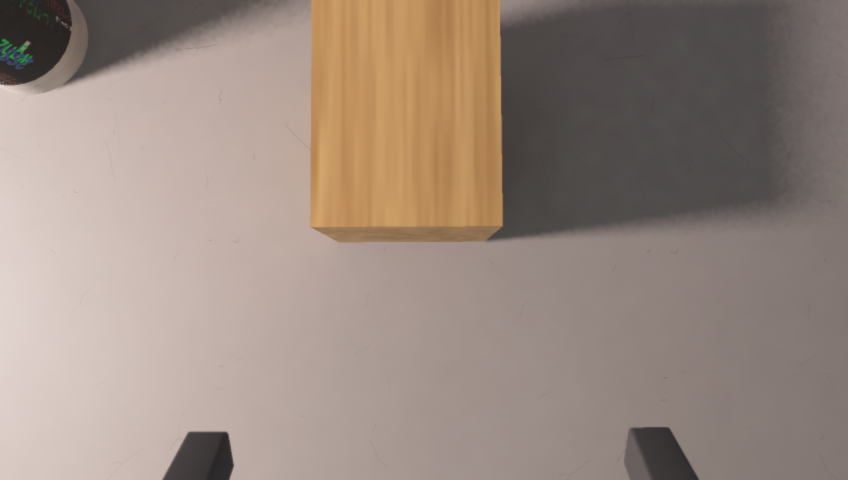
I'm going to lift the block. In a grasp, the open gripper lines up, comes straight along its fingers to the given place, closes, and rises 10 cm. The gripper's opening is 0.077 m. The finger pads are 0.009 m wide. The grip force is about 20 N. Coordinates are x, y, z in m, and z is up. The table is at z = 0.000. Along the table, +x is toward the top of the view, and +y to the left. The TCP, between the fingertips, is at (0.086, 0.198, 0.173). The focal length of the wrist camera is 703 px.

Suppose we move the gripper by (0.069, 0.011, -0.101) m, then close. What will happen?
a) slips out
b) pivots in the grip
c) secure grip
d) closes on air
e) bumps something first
c

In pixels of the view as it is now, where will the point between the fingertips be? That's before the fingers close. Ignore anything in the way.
(396, 178)

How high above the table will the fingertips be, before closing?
0.071 m
